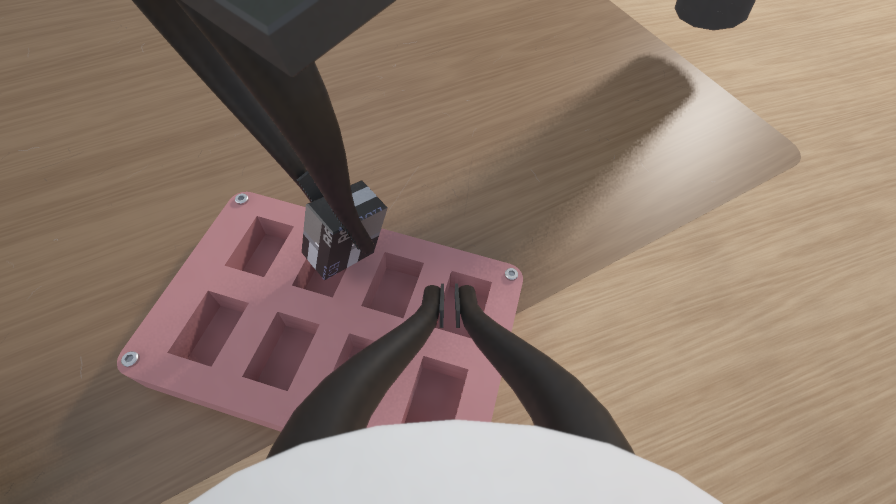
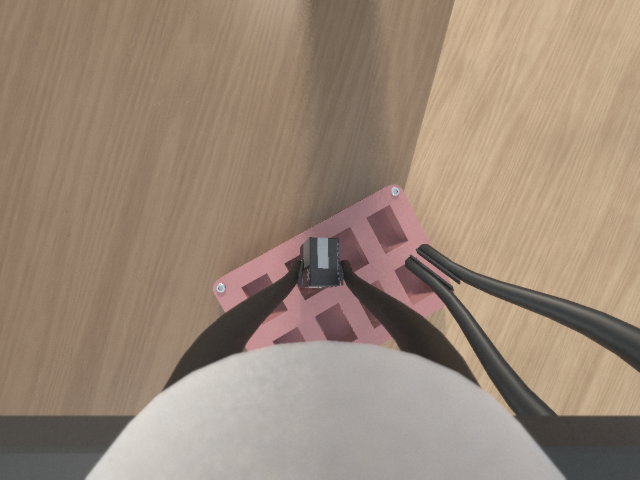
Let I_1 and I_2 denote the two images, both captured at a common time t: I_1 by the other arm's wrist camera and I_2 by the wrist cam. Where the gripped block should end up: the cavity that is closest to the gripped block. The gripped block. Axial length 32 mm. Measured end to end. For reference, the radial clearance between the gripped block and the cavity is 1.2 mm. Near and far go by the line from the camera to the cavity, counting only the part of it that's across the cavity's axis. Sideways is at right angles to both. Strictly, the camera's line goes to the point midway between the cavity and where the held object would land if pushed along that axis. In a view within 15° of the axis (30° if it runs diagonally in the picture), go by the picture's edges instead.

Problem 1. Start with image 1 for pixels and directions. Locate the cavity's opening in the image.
(326, 264)
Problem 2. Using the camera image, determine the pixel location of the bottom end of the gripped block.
(338, 253)
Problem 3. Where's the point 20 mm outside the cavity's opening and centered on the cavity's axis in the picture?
(317, 237)
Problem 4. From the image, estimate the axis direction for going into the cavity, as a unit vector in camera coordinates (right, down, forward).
[-0.06, 0.53, 0.84]
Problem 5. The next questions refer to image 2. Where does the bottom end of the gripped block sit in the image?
(312, 267)
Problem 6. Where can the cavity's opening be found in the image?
(307, 275)
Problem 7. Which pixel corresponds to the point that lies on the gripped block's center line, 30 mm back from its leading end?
(324, 261)
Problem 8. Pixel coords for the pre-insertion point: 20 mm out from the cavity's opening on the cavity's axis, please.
(309, 280)
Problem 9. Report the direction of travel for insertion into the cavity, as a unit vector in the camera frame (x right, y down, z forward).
[-0.11, -0.02, 0.99]
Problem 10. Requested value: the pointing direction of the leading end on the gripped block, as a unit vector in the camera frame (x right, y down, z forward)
[-0.23, 0.20, 0.95]
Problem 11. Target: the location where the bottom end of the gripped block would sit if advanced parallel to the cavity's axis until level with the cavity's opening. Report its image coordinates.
(311, 266)
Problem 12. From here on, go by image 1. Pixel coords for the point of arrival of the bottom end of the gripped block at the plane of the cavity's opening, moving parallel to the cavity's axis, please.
(340, 260)
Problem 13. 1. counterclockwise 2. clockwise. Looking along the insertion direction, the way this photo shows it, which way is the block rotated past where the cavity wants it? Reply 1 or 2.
2
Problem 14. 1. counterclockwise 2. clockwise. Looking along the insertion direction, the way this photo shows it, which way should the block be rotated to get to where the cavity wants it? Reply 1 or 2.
1
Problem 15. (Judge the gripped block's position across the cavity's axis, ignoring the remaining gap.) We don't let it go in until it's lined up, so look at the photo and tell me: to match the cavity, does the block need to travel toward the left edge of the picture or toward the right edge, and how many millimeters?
Toward the left edge, 6.1 mm
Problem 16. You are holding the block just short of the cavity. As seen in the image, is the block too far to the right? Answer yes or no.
Yes
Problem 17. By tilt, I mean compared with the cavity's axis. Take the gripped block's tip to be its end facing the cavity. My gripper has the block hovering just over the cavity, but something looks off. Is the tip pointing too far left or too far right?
Too far left.
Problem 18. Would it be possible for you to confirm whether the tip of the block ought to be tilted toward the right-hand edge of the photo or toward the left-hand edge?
It ought to be tilted toward the right-hand edge.
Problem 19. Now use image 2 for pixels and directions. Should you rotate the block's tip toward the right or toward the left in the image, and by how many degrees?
Toward the right, 7.2°
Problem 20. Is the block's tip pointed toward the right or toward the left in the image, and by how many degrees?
Toward the left, 7.2°
